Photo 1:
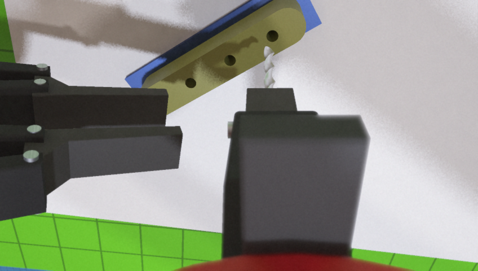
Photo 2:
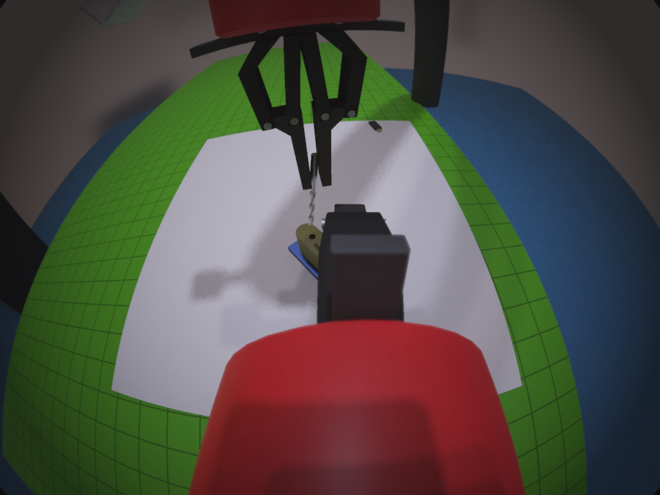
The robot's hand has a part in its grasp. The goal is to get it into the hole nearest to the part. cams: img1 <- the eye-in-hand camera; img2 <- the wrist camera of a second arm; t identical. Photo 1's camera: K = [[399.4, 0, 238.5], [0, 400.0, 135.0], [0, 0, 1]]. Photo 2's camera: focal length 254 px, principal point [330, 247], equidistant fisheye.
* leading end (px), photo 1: [269, 49]
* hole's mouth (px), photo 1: [272, 36]
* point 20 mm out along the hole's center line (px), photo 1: [273, 49]
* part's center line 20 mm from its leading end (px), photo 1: [269, 71]
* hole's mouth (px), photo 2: [312, 236]
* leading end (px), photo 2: [310, 224]
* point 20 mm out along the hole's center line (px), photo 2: [309, 222]
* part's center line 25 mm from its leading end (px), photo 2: [311, 202]
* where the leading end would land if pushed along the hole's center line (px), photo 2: [313, 238]
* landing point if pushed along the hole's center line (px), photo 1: [268, 37]
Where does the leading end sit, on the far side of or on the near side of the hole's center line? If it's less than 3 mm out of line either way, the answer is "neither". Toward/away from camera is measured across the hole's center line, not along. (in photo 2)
neither
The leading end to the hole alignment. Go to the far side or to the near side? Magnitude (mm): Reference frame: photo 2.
2.3 mm to the far side
